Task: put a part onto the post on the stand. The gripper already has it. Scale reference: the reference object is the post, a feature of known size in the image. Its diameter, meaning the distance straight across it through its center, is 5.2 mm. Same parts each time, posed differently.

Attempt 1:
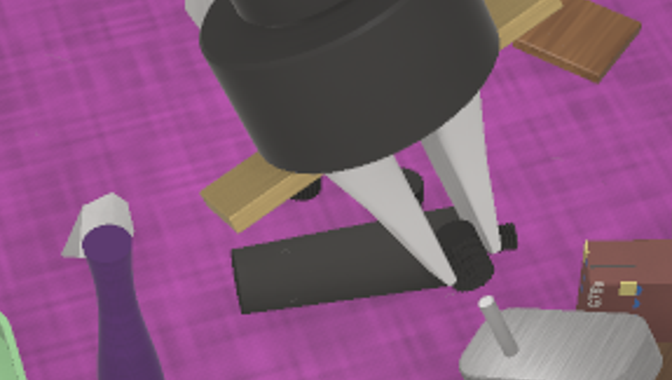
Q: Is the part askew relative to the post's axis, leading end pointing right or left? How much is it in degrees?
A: 0°

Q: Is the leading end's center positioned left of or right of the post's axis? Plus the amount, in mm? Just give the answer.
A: 0.0 mm

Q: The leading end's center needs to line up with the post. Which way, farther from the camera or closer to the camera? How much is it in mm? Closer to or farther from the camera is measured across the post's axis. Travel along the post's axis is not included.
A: 0.0 mm

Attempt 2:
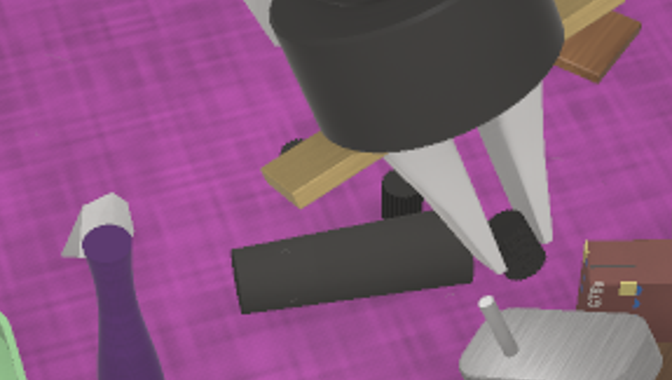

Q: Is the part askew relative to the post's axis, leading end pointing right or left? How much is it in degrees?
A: Right, 4°

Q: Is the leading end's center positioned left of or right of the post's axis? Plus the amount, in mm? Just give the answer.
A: Right, 16.3 mm

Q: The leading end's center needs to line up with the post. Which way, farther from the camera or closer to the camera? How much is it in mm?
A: Closer, 3.5 mm

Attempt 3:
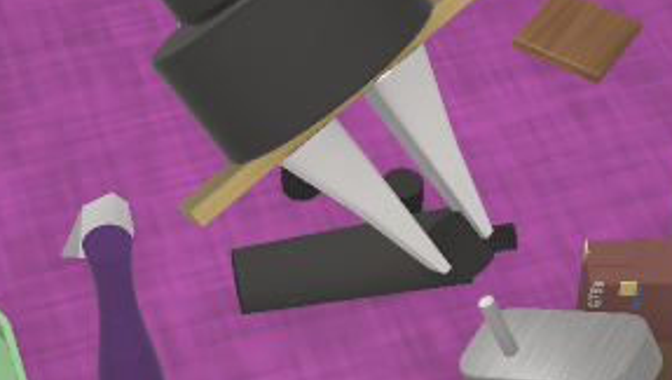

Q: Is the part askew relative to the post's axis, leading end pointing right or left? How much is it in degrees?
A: Right, 10°

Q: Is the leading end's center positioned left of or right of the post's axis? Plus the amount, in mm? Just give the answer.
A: Right, 1.7 mm
